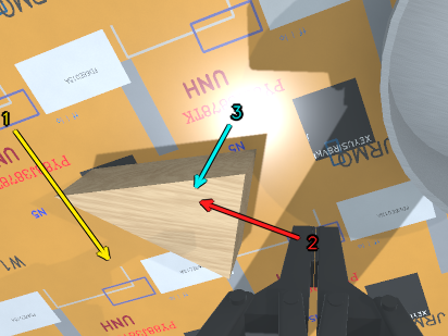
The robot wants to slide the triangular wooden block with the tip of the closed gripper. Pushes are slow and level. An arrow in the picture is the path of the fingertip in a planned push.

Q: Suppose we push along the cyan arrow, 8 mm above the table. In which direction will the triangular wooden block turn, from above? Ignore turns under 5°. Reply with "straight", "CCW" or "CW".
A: CW
